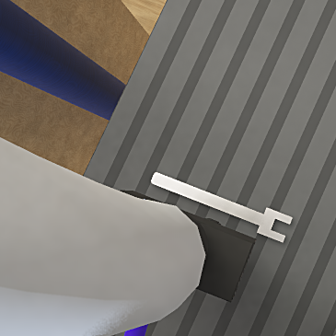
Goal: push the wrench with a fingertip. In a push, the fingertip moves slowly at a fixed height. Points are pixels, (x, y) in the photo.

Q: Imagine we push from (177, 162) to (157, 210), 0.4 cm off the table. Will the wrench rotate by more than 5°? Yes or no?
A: Yes
